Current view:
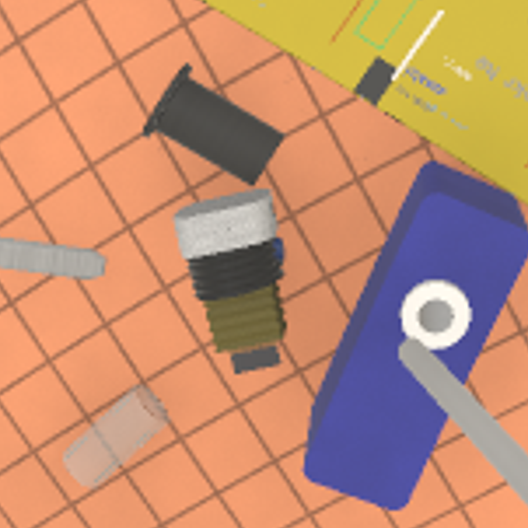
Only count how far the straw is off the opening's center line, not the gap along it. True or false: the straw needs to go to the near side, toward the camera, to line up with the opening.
True
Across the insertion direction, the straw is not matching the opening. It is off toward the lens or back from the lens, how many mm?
Back from the lens, 6.5 mm.
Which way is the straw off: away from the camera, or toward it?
away
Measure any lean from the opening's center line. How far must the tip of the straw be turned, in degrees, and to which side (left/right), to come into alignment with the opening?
17 degrees, right
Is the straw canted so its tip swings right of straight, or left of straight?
Left
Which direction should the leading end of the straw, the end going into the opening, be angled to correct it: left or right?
right
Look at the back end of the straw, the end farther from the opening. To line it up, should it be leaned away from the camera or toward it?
Toward it
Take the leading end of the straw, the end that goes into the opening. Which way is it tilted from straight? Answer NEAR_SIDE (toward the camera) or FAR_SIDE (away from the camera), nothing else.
NEAR_SIDE
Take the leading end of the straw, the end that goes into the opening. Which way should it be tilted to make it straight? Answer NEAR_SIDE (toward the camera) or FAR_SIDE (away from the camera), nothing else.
FAR_SIDE
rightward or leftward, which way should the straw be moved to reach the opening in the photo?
rightward
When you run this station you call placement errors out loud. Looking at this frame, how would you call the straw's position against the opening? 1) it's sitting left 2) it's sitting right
1
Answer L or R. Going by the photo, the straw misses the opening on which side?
L
